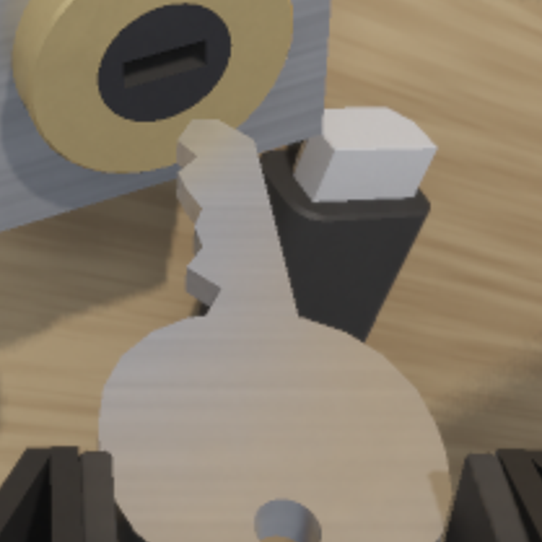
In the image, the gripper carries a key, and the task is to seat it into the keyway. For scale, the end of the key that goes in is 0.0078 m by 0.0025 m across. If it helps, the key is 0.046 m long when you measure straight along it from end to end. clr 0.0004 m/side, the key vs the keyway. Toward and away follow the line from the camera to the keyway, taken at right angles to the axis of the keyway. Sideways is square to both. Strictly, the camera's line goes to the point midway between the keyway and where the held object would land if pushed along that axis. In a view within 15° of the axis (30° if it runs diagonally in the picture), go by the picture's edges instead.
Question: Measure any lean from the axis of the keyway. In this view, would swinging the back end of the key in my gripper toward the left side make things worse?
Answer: Yes
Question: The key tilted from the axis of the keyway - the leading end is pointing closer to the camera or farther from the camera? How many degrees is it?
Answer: Farther, 13°
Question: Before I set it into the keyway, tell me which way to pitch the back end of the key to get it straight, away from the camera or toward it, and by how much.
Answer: Away from the camera by 13°
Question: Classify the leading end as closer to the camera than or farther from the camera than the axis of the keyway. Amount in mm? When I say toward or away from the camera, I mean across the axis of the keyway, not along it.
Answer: Farther, 0.9 mm
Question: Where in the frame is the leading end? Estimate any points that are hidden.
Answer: (204, 130)
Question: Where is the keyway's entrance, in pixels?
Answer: (165, 64)
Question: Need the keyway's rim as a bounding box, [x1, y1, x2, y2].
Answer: [122, 39, 206, 88]
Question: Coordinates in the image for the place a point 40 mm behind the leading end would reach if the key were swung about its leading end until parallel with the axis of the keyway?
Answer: (471, 520)
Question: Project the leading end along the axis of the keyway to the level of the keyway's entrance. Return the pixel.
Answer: (164, 72)
